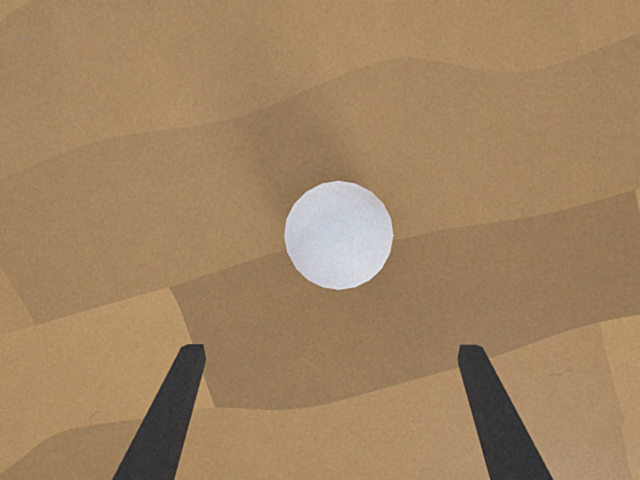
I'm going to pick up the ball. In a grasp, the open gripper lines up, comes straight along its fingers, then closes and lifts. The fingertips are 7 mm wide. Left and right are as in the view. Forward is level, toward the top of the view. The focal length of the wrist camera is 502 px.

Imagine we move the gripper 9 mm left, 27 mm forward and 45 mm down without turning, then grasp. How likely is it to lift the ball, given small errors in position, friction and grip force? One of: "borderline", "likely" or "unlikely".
likely

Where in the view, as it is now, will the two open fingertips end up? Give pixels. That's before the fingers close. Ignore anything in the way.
(205, 224) and (404, 223)

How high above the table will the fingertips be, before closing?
18 mm

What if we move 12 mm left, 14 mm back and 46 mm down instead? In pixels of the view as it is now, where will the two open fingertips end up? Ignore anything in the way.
(205, 331) and (393, 331)

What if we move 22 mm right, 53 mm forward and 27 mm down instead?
(287, 151) and (518, 150)

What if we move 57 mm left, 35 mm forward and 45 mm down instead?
(68, 201) and (266, 200)
